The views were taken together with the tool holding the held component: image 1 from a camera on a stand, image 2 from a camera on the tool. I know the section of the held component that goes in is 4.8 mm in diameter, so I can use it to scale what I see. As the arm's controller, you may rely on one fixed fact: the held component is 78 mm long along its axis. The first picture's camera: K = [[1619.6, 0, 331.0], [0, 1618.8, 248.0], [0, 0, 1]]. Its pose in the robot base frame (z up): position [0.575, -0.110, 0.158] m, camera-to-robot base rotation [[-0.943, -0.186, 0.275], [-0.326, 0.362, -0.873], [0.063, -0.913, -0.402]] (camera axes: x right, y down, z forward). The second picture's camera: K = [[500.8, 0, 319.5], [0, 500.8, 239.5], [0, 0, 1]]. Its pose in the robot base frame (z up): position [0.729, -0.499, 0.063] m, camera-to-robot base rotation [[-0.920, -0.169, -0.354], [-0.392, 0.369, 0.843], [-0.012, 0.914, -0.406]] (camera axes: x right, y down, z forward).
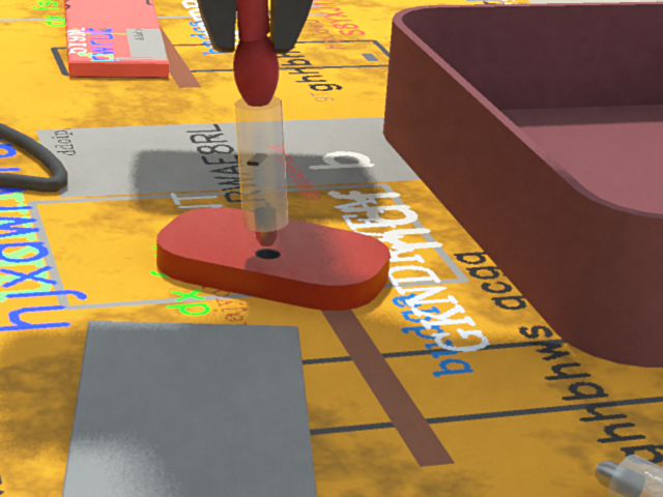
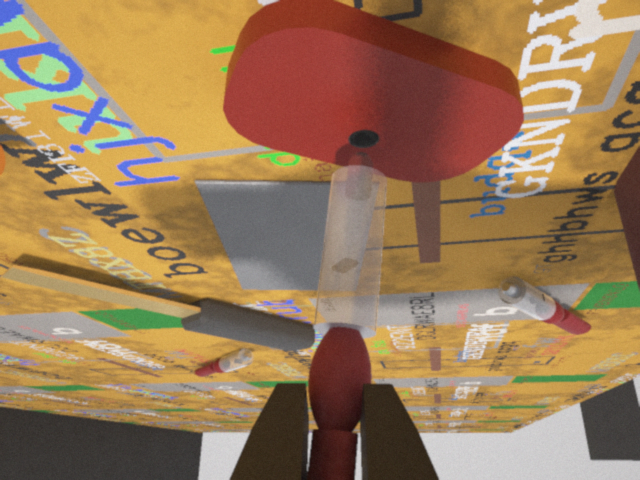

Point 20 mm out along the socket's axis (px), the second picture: (366, 233)
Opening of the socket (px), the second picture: (363, 139)
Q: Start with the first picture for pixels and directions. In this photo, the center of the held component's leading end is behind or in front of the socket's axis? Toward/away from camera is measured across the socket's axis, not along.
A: In front
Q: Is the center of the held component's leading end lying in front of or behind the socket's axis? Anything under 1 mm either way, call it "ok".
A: In front
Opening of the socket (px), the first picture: (267, 253)
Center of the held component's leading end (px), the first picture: (266, 243)
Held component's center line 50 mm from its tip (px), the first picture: (253, 32)
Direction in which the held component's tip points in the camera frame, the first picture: [0.04, 0.91, 0.42]
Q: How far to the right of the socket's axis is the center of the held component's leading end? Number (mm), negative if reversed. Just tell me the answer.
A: 0
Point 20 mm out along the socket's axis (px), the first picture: (272, 172)
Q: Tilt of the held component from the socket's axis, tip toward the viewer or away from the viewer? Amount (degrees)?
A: Away, 1 deg
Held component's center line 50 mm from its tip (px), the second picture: (334, 434)
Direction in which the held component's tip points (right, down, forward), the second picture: [0.11, -0.91, 0.40]
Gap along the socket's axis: 3 mm
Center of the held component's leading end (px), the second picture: (361, 156)
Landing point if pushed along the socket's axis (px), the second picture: (361, 143)
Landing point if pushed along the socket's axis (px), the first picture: (266, 256)
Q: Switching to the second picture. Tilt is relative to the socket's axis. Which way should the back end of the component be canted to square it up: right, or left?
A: It should be canted right.
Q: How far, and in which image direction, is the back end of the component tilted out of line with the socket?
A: 6° to the left
